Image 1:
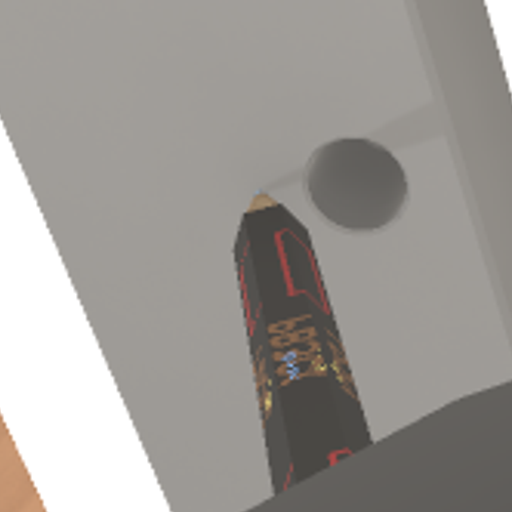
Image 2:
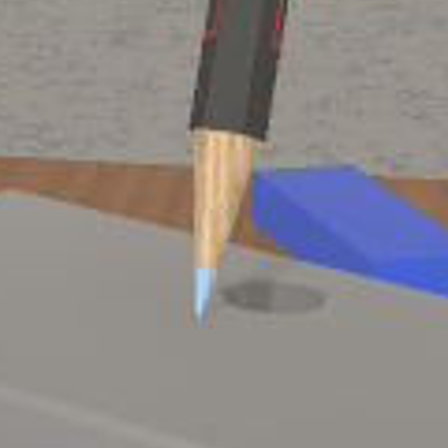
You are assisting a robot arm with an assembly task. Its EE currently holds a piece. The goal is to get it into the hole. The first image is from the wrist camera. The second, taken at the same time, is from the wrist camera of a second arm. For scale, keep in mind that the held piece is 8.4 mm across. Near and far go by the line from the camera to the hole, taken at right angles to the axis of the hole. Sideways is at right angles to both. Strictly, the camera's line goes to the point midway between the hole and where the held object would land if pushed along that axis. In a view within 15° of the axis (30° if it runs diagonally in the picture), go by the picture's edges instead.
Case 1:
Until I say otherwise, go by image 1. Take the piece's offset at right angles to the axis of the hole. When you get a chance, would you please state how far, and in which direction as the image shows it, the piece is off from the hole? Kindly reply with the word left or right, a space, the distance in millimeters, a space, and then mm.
left 10 mm

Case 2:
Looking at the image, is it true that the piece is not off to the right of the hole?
Yes

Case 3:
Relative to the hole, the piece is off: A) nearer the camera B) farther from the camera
B

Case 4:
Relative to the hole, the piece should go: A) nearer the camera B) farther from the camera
A

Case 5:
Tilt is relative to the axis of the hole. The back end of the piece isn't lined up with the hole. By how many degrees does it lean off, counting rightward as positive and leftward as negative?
+11°

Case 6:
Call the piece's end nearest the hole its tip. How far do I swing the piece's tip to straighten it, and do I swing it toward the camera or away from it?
18°, toward the camera
